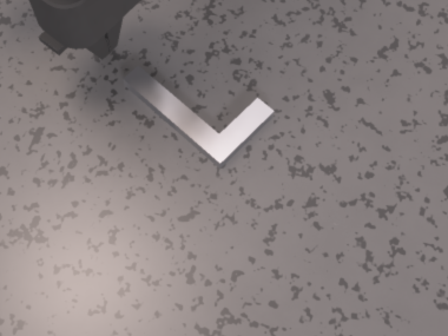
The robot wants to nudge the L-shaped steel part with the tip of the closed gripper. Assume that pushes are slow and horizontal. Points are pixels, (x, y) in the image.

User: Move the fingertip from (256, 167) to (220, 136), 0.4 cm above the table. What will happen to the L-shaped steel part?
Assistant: It slides along with almost no turn.
